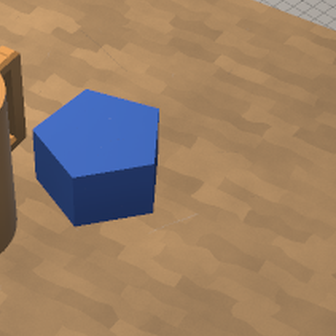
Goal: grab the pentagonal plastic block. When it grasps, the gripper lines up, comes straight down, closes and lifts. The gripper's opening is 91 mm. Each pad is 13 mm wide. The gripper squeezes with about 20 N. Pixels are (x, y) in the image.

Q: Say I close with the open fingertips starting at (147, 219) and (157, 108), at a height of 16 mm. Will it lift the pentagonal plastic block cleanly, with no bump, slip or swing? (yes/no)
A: yes
